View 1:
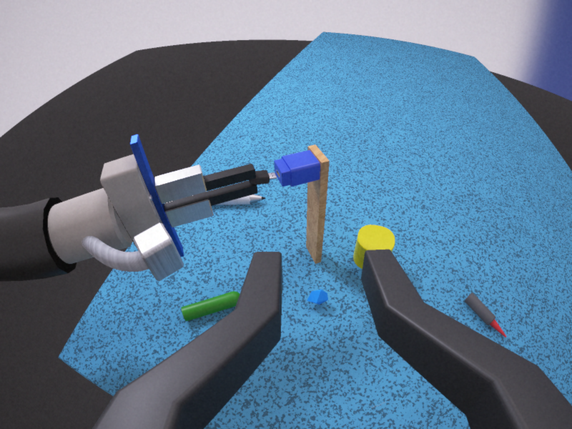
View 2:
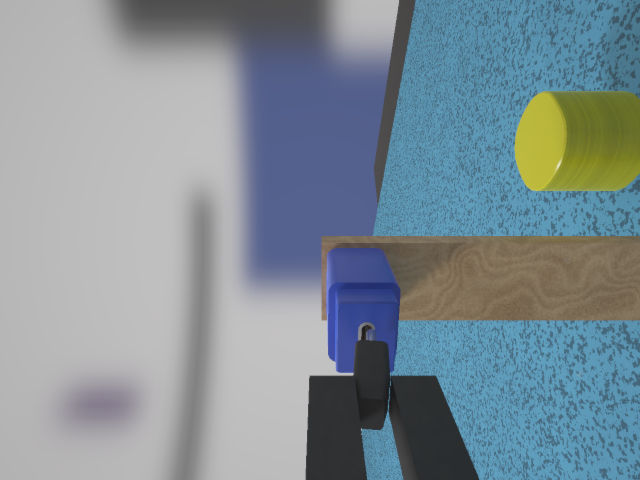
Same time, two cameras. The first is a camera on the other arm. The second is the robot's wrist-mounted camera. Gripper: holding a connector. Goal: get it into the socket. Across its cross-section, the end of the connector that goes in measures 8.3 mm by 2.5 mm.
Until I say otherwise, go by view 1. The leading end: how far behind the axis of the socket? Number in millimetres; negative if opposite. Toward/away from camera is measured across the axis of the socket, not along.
-0.2
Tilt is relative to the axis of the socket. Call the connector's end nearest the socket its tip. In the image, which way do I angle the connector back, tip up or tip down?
Tip up
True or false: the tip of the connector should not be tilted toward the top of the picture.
False
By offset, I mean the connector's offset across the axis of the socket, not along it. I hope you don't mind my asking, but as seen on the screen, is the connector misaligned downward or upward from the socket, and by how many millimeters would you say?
Downward, 1.3 mm
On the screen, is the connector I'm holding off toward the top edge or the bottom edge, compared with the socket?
bottom
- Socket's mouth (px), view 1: [278, 173]
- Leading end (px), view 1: [275, 175]
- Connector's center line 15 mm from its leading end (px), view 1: [259, 177]
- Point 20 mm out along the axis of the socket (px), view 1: [256, 178]
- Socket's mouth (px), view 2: [366, 339]
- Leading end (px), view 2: [371, 341]
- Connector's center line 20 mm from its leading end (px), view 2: [370, 399]
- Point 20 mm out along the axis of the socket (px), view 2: [376, 389]
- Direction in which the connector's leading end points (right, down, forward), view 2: [0.12, -0.39, 0.91]
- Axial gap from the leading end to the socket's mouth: 2.8 mm
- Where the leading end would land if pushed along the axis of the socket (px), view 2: [369, 335]
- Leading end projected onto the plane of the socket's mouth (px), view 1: [278, 174]
